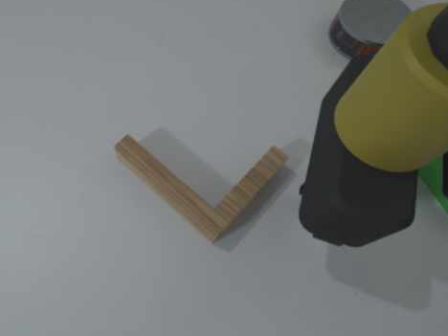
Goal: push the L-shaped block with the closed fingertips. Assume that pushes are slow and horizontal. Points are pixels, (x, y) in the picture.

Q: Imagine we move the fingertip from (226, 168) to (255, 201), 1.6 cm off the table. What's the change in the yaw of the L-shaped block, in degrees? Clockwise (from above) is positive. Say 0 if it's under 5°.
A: 19
